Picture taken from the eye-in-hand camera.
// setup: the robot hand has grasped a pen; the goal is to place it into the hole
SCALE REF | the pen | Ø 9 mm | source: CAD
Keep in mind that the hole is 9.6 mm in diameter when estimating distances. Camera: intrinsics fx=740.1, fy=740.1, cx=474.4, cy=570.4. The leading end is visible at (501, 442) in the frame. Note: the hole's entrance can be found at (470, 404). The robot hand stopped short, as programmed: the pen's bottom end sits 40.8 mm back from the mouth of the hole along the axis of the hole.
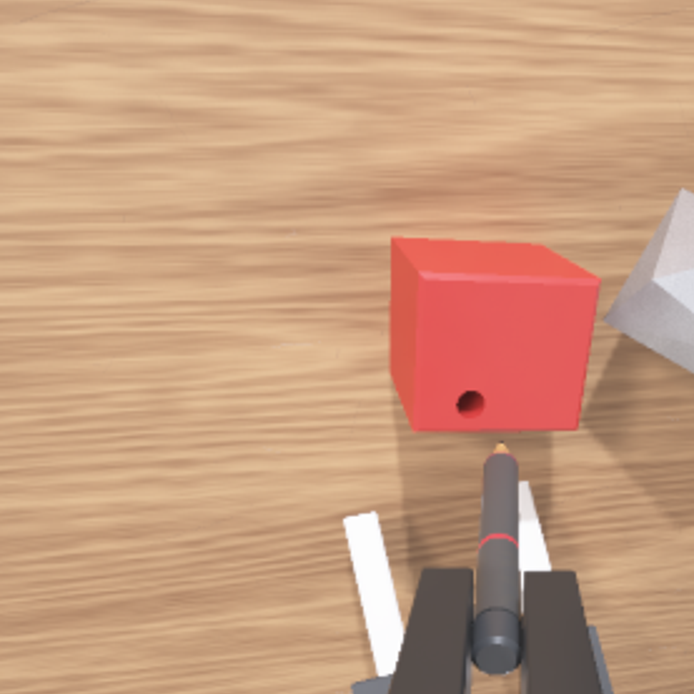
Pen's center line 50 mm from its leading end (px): (499, 532)
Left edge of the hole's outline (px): (456, 405)
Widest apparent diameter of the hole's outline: 30 px
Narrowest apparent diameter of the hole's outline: 27 px
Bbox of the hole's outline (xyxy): [456, 390, 485, 418]
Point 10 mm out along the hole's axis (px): (477, 415)
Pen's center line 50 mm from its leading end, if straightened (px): (556, 528)
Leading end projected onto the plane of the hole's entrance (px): (470, 393)
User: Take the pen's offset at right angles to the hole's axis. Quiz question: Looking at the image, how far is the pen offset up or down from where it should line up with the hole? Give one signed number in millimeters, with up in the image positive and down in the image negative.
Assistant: +4 mm
